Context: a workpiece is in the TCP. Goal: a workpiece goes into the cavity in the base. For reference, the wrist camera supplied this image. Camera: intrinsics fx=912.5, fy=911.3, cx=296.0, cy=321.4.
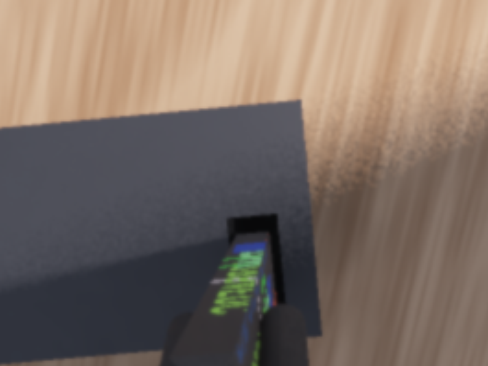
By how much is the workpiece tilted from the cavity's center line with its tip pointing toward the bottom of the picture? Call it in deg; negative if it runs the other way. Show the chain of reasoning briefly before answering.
Tip at (257,272)
50 mm back along its center line: (239,334)
If it were straight, that would be at (239,333)
The difference has a component of 1.2 px toward the bottom of the picture
At about 7.45 px/mm, that's 1.2 / 7.45 = 0.2 mm
Its rear end leans asin(0.2 / 50) = 0° that way
=> 0
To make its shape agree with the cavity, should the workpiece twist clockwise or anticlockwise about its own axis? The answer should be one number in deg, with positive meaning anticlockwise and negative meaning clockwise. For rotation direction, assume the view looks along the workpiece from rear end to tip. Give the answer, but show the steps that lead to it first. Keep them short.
Across its tip, its midline runs from (245,273) to (268,271)
Matched to the cavity, that would run from (245,273) to (268,271)
So it's rolled about 0°
=> 0
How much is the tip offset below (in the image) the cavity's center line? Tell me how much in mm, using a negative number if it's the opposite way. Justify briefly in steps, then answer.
Tip at (257,272), cavity at (256,264)
Gap along the axis ≈ 0.2 mm
Pushed straight in, it lands at (257,271)
Its miss has a component of 7.4 px toward the bottom of the picture
Scale that way ≈ 5.37 px/mm
Offset = 7.4 / 5.37 = 1.4 mm
=> 1.4
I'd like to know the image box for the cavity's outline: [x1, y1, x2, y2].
[226, 213, 286, 314]
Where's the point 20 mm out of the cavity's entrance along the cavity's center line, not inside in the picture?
(250,283)
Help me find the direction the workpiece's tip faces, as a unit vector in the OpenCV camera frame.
[0.00, -0.22, 0.98]
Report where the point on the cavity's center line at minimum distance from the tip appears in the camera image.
(256,264)
